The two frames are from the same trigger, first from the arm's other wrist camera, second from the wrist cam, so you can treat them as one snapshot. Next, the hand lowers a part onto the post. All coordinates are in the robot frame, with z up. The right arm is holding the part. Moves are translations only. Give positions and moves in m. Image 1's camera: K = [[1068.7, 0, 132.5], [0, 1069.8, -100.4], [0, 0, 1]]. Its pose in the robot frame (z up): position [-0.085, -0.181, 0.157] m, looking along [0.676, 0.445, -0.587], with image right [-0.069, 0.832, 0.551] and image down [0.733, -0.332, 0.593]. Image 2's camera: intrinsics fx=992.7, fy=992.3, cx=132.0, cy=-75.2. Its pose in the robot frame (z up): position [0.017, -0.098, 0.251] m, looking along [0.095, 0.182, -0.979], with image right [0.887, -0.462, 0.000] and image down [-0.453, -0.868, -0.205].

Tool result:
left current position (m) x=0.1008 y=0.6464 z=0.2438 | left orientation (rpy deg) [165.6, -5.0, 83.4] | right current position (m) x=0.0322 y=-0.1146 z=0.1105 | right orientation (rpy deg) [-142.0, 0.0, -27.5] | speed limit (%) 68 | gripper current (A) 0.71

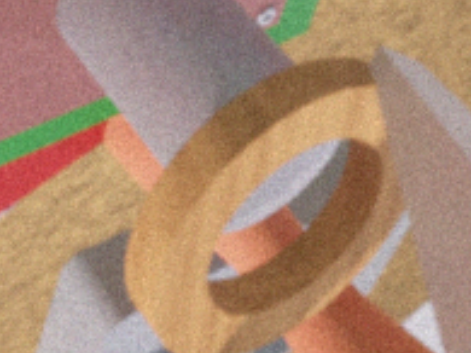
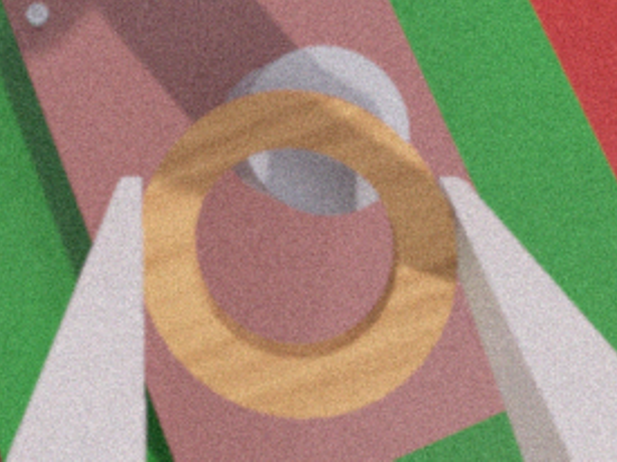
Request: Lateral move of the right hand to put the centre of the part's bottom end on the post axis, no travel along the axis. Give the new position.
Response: x=0.0449 y=-0.1043 z=0.1105
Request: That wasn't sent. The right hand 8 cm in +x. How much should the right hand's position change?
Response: x=0.0800 y=0.0000 z=0.0000
